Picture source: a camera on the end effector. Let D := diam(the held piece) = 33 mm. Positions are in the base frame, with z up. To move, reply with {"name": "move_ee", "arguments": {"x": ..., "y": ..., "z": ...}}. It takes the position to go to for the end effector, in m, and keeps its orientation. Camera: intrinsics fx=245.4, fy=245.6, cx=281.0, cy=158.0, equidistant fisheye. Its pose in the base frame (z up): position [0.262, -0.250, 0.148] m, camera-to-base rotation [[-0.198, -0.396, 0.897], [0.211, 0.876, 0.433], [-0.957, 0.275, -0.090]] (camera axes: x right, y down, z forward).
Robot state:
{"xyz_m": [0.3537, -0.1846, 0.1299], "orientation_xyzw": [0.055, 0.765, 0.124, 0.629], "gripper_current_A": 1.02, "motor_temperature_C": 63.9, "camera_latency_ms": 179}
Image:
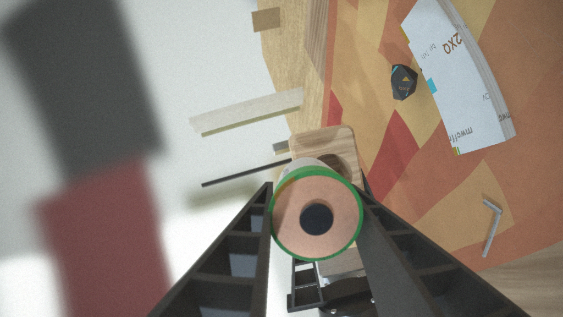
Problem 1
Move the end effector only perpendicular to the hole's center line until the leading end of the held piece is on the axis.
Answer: {"name": "move_ee", "arguments": {"x": 0.3496, "y": -0.1798, "z": 0.1115}}

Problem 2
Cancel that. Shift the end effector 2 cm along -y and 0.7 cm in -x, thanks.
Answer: {"name": "move_ee", "arguments": {"x": 0.3467, "y": -0.2046, "z": 0.1299}}
